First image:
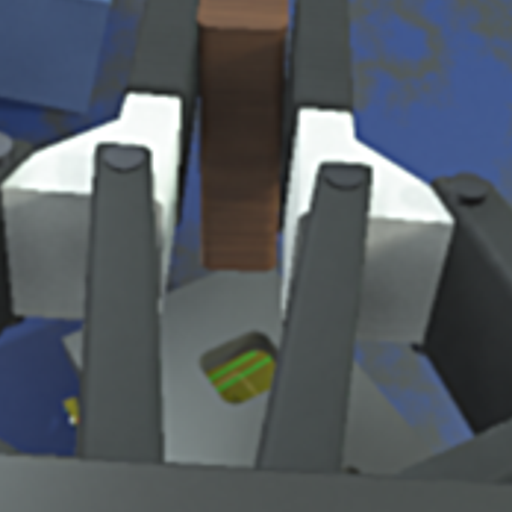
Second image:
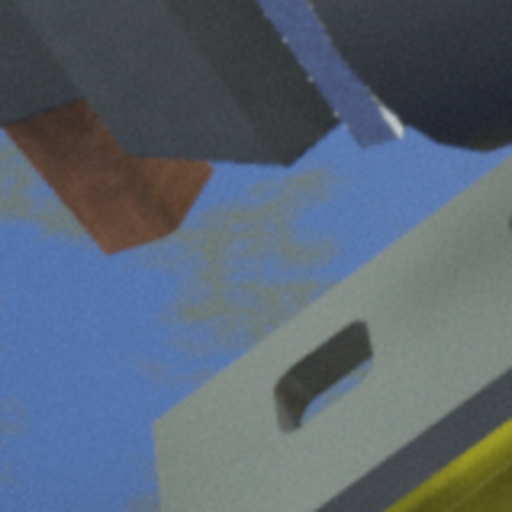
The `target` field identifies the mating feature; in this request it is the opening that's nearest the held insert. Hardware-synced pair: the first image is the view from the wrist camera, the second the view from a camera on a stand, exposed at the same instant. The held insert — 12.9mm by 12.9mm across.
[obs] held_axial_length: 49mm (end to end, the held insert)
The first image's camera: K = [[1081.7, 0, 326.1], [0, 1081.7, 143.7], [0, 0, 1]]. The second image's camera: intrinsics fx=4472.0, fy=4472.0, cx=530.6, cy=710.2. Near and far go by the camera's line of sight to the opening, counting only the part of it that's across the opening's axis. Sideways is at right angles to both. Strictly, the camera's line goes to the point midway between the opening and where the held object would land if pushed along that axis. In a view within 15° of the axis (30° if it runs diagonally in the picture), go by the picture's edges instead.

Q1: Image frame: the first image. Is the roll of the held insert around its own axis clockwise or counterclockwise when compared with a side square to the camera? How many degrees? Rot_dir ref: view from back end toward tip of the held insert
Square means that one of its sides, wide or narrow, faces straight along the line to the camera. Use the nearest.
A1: Clockwise, 2.2°
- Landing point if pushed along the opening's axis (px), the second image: [315, 375]
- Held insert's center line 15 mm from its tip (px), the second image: [82, 116]
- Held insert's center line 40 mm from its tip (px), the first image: [243, 53]
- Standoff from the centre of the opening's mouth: 29.6 mm
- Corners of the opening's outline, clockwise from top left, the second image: [271, 381], [364, 311], [376, 371], [280, 441]
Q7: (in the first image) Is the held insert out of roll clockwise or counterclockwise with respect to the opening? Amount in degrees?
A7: Clockwise, 31.6°
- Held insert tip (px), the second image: [159, 211]
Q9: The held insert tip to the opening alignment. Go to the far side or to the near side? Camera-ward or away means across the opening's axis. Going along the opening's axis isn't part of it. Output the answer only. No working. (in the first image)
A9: Near side
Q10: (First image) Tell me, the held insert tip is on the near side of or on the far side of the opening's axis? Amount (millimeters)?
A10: Far side, 1.5 mm
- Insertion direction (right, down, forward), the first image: [0.01, 0.80, 0.60]
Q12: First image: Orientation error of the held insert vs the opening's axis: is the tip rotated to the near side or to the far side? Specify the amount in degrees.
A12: Far side, 2.1°
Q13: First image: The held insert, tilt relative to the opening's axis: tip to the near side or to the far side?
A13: Far side
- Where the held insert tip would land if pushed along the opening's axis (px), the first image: [249, 360]
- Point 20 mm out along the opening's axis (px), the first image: [239, 290]
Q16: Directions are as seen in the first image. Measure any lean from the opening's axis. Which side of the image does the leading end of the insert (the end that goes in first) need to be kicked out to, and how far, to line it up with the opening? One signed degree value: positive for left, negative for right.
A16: -4.1°
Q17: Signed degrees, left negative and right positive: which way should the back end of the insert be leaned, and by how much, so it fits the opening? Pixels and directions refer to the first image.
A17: -4.1°
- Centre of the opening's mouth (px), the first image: [245, 366]
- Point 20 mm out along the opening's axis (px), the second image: [218, 265]
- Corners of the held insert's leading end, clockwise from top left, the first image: [205, 217], [277, 220], [275, 272], [199, 269]
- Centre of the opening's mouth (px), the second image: [323, 376]
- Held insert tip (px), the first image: [239, 244]
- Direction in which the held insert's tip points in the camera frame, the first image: [-0.06, 0.78, 0.63]
